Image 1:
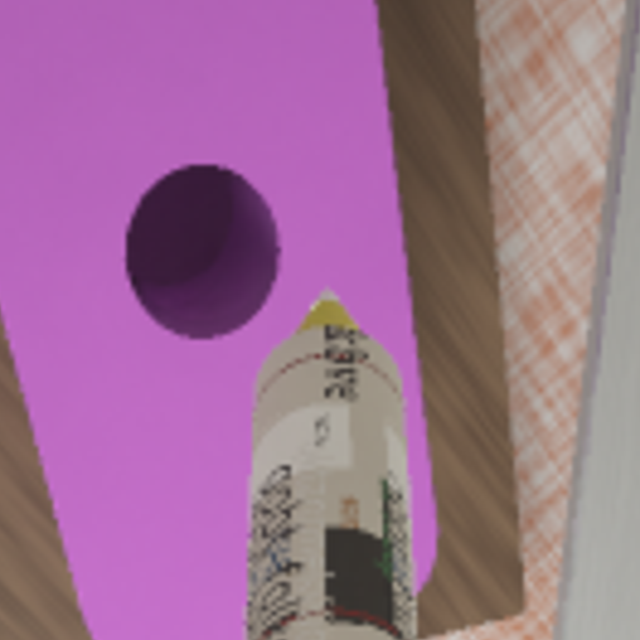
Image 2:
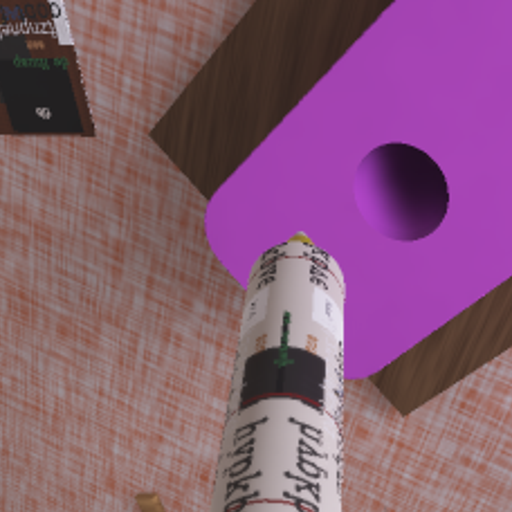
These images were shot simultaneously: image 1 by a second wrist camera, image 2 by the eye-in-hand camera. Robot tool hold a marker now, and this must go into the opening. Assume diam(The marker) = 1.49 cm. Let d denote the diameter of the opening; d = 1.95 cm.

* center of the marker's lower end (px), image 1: (327, 296)
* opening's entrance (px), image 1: (203, 254)
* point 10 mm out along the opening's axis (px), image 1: (215, 269)
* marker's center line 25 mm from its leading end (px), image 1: (328, 433)
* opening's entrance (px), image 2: (400, 193)
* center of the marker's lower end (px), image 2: (300, 235)
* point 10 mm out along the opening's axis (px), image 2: (382, 214)
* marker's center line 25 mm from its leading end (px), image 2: (294, 305)
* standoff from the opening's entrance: 34.8 mm
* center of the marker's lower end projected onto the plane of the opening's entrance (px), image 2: (373, 159)
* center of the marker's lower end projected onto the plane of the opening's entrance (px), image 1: (267, 240)

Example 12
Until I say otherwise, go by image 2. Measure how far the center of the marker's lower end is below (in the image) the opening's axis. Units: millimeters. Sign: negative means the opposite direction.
-5.7
